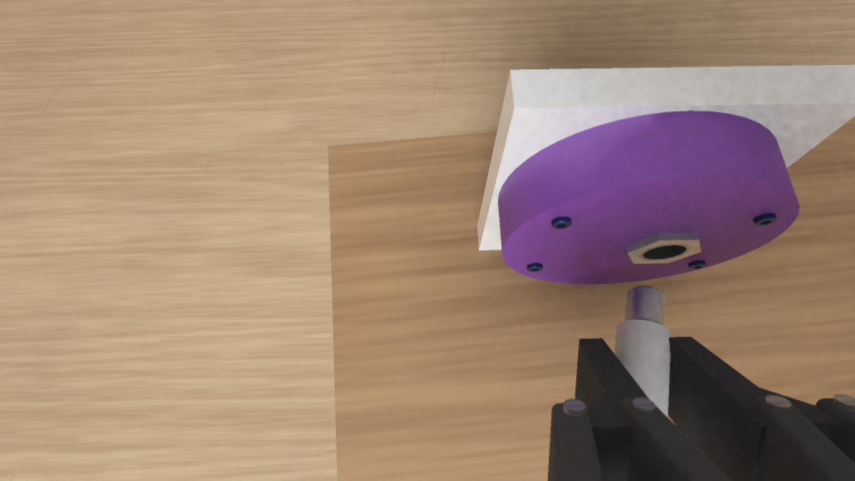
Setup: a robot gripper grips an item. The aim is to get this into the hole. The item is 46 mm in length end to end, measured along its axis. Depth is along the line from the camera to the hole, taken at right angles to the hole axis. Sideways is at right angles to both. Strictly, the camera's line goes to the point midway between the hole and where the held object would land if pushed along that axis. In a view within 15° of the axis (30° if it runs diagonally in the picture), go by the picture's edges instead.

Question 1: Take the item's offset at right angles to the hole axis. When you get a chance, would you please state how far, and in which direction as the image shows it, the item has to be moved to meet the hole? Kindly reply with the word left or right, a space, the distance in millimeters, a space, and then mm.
right 7.2 mm

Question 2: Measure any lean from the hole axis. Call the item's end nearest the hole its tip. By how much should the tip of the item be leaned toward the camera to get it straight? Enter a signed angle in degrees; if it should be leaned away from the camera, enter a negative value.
16.1°

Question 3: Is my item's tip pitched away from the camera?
Yes.

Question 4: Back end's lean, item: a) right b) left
b

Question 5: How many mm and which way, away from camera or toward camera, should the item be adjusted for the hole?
13.6 mm toward the camera.
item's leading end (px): (646, 291)
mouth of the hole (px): (664, 252)
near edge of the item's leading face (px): (645, 285)
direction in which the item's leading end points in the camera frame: [0.29, -0.82, 0.50]
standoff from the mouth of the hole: 7.5 mm
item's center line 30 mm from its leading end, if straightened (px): (665, 388)
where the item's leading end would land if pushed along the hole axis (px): (641, 269)
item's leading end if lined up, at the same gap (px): (669, 276)
